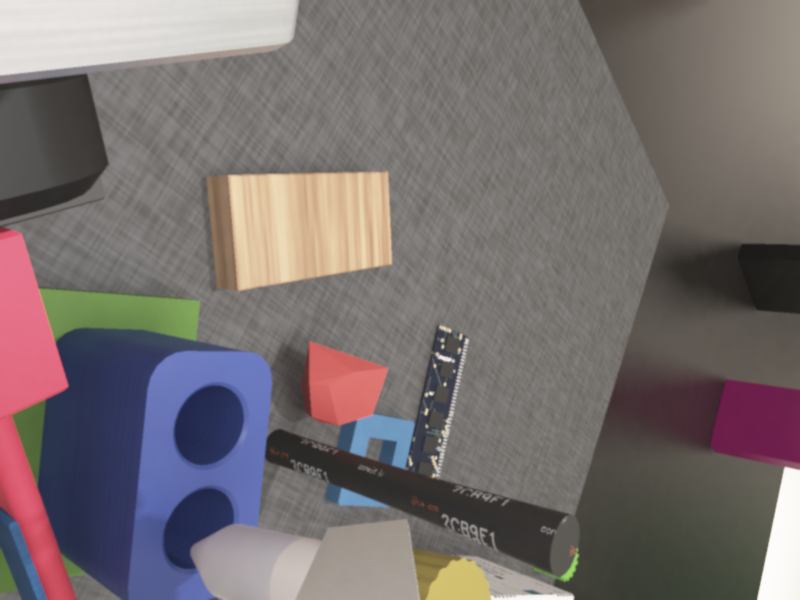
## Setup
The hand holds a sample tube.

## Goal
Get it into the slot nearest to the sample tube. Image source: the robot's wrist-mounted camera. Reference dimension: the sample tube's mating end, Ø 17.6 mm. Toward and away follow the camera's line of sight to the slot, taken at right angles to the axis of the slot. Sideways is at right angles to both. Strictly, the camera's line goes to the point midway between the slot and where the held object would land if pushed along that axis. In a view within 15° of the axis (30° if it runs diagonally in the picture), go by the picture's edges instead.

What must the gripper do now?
Swing the sample tube's back end 8 degrees down in the image and 6 degrees away from the camera, pivoting on its tip. Shift the sample tube 5.2 mm up in the image. Then guide it straight in.
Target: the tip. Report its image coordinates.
[197, 551]
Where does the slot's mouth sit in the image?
[202, 529]
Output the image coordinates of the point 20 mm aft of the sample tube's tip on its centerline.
[243, 563]
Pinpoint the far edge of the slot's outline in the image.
[228, 544]
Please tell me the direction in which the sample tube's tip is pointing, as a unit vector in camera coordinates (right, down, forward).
[-0.74, 0.09, 0.66]
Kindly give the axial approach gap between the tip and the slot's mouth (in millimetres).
2.9
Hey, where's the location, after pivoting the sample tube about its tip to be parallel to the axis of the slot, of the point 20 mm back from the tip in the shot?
[244, 577]
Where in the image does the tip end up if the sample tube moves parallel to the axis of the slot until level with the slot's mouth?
[191, 547]
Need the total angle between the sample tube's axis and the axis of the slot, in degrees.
10
